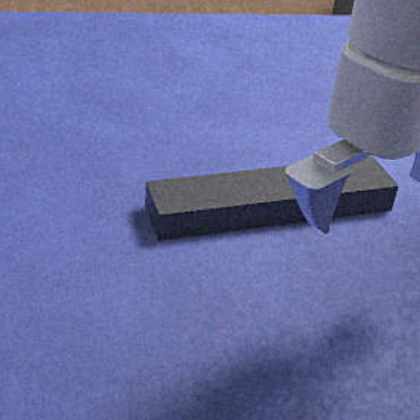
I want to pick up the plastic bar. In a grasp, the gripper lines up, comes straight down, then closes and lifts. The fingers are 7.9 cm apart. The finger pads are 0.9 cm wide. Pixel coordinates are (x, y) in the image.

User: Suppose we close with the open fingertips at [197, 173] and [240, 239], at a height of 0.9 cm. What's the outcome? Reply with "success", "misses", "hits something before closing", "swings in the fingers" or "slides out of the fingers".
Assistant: success
